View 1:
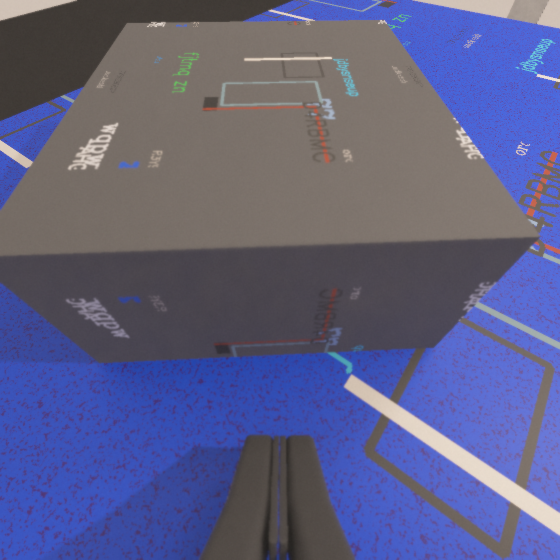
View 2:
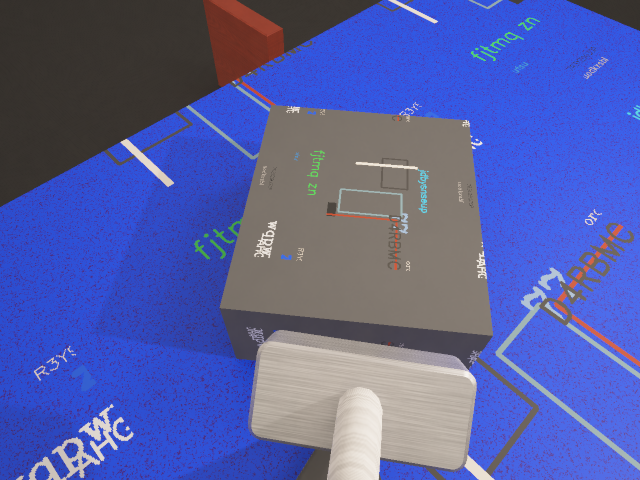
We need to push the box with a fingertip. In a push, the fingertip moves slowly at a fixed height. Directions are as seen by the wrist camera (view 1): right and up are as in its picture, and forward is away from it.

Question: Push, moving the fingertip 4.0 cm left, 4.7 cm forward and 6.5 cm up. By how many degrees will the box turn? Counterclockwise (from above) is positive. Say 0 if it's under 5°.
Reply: -14
